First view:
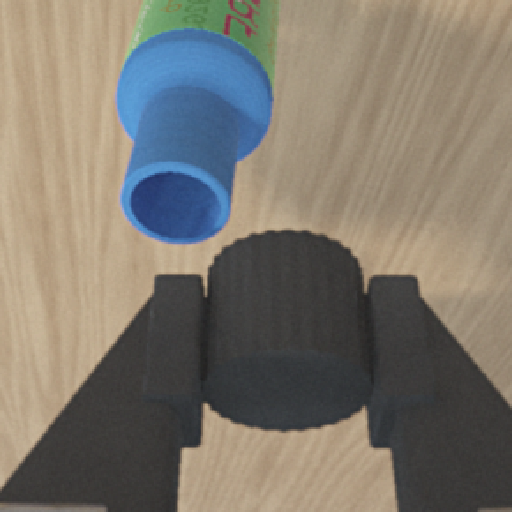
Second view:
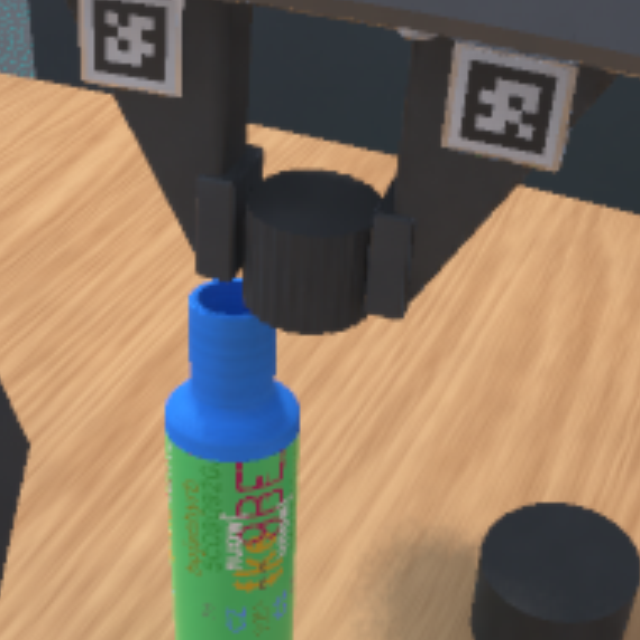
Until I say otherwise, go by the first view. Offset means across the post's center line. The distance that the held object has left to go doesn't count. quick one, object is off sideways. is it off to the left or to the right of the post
to the right
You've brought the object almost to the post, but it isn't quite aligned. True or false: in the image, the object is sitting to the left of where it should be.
False
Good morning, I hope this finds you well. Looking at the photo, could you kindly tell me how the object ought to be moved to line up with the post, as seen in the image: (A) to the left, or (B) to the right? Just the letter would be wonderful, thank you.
A
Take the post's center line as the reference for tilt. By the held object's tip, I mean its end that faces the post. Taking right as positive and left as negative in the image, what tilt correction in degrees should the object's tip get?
3°
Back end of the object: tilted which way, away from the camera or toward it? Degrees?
Away from the camera, 6°
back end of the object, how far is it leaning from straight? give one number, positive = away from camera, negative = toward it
+6°
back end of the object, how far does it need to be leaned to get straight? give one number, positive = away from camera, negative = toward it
-6°
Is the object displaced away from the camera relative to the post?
Yes
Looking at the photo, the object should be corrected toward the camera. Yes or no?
Yes
